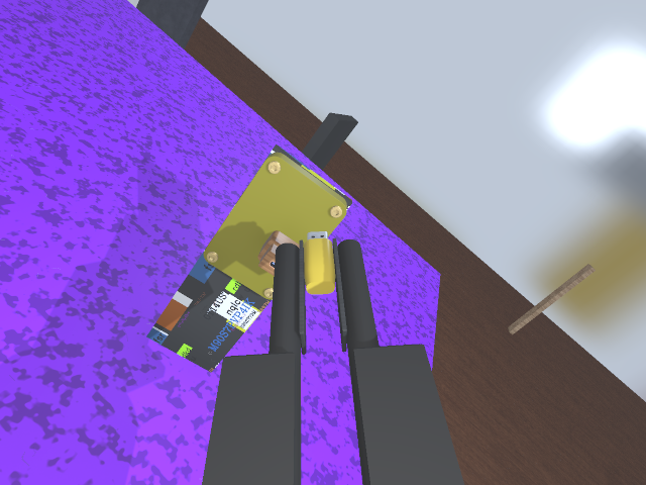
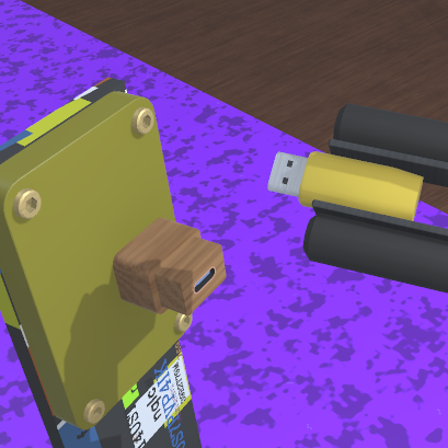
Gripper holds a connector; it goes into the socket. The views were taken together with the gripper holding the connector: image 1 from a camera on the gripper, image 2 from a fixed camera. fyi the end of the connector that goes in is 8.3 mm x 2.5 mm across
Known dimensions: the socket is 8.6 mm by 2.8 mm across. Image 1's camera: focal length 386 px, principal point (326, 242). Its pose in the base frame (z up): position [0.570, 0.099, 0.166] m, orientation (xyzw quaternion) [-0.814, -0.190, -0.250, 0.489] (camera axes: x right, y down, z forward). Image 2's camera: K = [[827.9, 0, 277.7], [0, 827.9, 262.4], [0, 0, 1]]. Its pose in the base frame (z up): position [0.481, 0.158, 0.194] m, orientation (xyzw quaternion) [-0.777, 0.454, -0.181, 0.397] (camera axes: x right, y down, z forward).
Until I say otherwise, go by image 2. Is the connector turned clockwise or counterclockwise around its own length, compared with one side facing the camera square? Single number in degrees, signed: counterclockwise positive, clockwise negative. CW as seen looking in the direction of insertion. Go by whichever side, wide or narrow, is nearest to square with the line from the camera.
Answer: -16

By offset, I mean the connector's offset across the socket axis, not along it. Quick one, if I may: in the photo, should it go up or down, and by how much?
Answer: Down, 27.6 mm
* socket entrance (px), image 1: (277, 267)

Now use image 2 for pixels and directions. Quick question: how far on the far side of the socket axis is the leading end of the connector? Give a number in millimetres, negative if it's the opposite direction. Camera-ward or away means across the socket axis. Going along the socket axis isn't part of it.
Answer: -25.5

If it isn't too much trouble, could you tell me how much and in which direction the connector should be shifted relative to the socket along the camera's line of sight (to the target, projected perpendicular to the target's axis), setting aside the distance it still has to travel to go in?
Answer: 25.5 mm away from the camera
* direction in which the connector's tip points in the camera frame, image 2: [-0.95, -0.23, 0.21]

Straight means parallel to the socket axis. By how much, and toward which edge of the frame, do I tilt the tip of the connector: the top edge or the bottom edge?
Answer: 4° toward the top edge

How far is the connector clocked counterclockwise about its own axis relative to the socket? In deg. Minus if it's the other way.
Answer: 38
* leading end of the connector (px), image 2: (272, 170)
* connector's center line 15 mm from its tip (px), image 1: (318, 259)
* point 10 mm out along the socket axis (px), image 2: (238, 291)
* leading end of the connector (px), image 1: (317, 233)
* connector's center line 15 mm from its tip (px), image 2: (344, 186)
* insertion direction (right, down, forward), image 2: [-0.85, -0.27, 0.45]
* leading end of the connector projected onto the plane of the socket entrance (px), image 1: (321, 211)
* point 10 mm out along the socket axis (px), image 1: (273, 278)
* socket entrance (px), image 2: (204, 280)

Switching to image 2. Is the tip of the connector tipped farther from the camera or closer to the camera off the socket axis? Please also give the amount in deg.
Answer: 15° closer
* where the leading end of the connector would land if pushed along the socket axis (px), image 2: (180, 146)

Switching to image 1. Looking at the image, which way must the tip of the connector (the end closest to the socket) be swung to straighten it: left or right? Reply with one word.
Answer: right

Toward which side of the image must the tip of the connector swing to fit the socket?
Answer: Right
